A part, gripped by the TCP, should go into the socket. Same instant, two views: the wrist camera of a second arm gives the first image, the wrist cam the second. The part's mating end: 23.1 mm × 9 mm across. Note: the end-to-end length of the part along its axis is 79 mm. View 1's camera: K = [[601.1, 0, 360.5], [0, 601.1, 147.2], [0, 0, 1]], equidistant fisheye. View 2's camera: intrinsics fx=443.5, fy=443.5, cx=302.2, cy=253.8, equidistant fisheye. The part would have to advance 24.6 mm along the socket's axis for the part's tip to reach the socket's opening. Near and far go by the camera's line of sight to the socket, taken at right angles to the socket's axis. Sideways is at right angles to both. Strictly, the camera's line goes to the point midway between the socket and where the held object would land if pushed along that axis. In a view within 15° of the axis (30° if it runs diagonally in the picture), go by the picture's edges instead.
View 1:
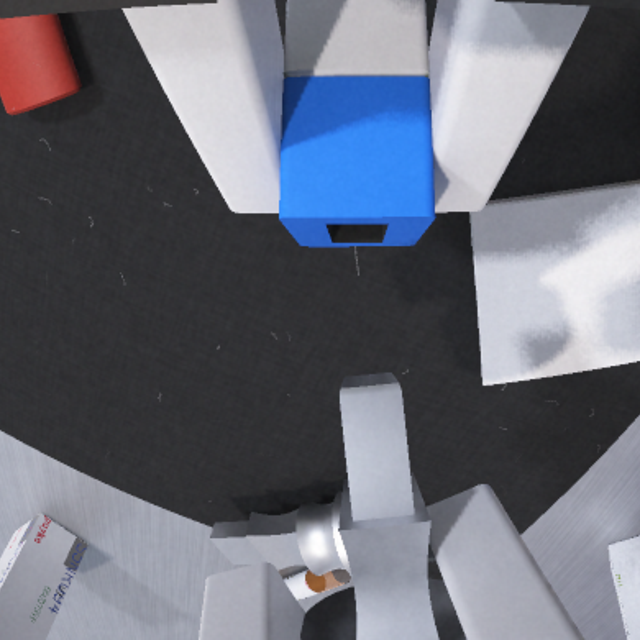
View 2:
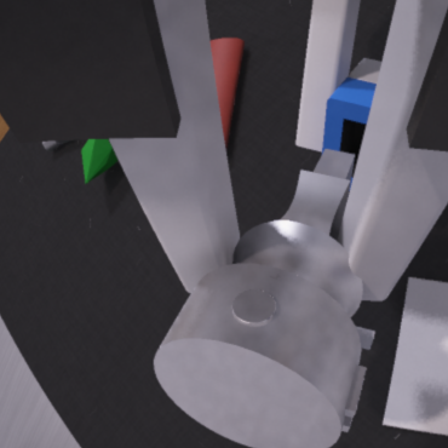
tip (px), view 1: [368, 379]
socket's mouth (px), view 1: [357, 234]
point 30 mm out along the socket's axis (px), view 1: [358, 408]
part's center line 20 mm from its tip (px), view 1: [380, 494]
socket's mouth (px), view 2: [352, 150]
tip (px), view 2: [336, 181]
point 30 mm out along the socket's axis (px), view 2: [325, 196]
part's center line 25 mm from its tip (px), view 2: [316, 231]
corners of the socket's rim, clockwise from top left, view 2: [343, 118], [370, 124], [361, 180], [336, 173]
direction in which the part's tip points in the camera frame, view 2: [0.28, -0.66, 0.70]
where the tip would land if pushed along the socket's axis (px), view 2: [358, 144]
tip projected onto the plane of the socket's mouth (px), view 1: [367, 232]

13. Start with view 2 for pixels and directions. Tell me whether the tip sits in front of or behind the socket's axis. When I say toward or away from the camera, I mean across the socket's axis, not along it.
in front

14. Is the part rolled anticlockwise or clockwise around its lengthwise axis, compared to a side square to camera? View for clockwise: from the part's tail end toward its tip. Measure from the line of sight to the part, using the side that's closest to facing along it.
anticlockwise

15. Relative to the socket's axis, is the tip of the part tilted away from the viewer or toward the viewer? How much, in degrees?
away, 3 degrees

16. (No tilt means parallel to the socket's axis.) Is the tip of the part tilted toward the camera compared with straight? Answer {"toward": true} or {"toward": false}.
{"toward": false}

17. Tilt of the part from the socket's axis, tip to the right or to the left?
left

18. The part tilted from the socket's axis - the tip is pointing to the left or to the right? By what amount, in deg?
left, 5 degrees
